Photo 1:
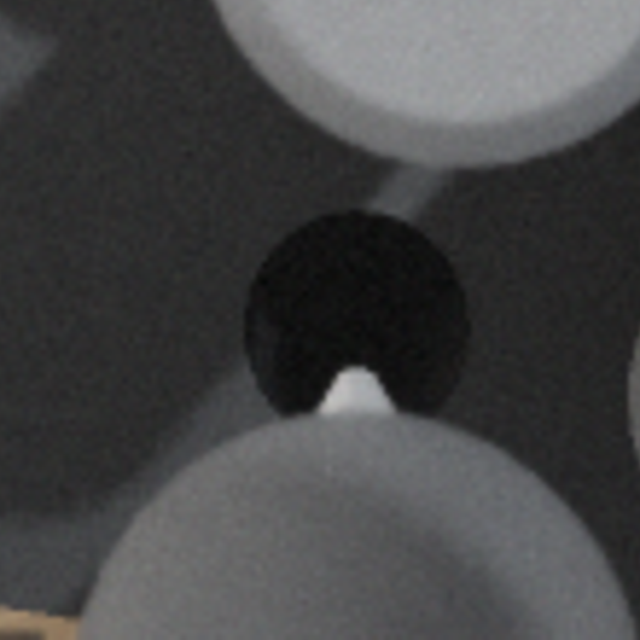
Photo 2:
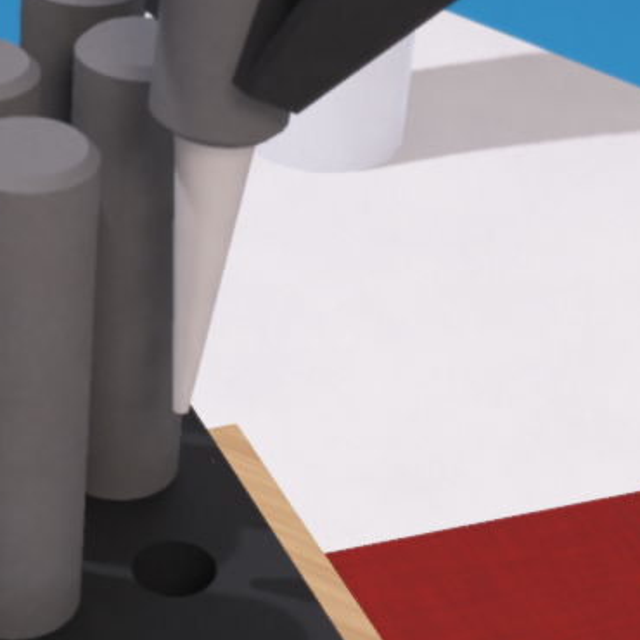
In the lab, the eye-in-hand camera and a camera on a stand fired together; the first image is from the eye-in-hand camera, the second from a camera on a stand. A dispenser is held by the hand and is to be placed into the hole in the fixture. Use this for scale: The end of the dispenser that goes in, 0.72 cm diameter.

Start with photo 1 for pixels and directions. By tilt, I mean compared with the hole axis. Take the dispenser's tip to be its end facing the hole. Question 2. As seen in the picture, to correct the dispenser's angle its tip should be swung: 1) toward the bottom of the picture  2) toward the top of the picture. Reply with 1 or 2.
1

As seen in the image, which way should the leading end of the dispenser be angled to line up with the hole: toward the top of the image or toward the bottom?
bottom

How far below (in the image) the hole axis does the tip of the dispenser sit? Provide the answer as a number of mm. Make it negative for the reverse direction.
-1

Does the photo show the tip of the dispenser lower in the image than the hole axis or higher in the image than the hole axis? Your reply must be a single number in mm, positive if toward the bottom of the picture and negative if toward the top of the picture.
-1
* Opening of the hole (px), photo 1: (356, 328)
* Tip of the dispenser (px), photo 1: (356, 393)
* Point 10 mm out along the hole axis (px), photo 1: (357, 370)
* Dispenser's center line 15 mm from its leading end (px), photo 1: (356, 521)
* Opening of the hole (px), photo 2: (174, 568)
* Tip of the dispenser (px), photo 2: (180, 409)
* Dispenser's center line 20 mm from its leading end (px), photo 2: (205, 216)
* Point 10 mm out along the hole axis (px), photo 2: (180, 483)
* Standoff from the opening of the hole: 19 mm
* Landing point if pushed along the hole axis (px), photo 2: (169, 570)
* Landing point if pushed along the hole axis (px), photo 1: (356, 311)

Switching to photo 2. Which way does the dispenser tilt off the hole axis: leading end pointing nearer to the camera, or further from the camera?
Nearer

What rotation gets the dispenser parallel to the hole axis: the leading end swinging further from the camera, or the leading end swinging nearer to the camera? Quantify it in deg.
1.7° further
